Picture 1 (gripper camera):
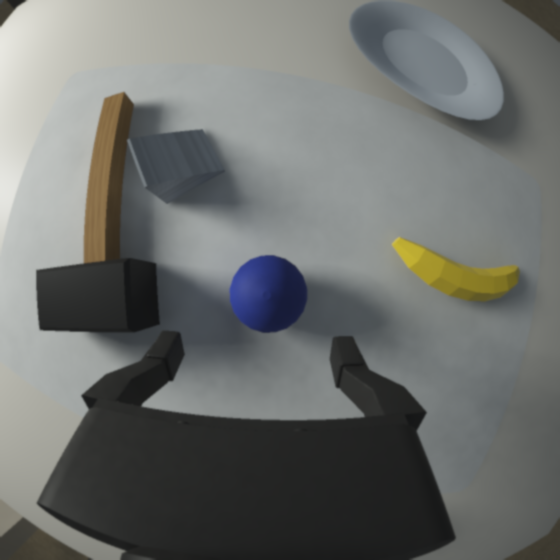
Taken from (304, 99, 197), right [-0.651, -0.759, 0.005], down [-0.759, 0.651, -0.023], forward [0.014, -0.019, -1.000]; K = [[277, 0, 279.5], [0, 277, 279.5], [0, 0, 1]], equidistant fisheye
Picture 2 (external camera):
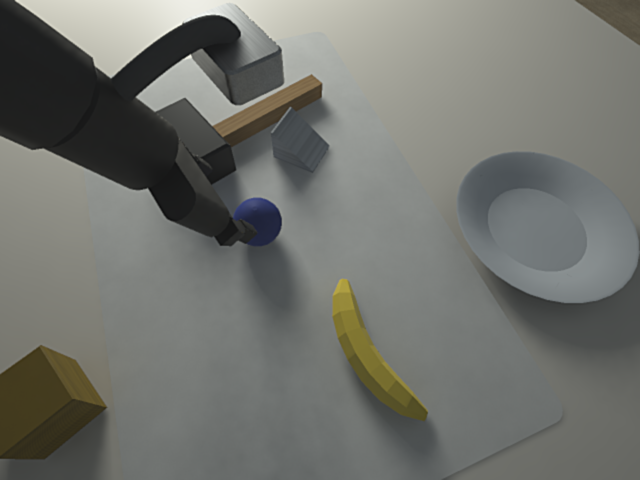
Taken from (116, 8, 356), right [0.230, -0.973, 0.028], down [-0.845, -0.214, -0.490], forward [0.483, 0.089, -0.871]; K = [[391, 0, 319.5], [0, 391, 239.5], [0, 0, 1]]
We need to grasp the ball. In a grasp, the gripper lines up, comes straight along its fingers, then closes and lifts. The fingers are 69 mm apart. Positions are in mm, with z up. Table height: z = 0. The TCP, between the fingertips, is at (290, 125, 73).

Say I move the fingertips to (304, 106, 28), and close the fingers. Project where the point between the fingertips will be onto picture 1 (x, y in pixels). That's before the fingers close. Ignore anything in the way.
(269, 294)

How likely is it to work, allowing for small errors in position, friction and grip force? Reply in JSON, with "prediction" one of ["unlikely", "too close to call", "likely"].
{"prediction": "likely"}

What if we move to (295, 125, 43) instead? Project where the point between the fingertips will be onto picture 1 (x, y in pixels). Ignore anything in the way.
(252, 329)

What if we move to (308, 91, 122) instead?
(291, 256)

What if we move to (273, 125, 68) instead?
(278, 370)

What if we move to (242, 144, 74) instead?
(290, 440)

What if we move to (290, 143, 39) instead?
(236, 354)

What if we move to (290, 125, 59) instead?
(257, 341)

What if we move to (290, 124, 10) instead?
(264, 326)
